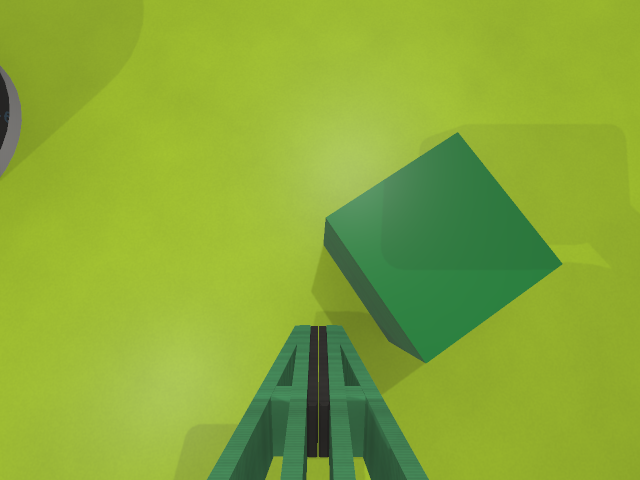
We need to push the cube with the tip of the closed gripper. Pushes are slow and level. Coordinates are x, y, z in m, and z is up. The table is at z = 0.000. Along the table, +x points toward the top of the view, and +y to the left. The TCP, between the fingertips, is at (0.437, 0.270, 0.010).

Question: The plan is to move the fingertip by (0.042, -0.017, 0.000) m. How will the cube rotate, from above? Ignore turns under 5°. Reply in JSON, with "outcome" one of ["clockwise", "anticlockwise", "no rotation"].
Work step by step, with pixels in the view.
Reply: The push goes from (318, 345) to (371, 208).
In the view, it goes mostly up.
The center of mass is at (418, 252). Projected to the push's height, it's at (409, 256).
The push's line passes left of the center of mass.
Pushing up, left of the center of mass, turns it clockwise.
Answer: {"outcome": "clockwise"}

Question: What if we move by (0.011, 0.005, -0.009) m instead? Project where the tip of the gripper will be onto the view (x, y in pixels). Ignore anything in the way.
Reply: (303, 306)

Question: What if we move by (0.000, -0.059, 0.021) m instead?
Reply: (568, 357)
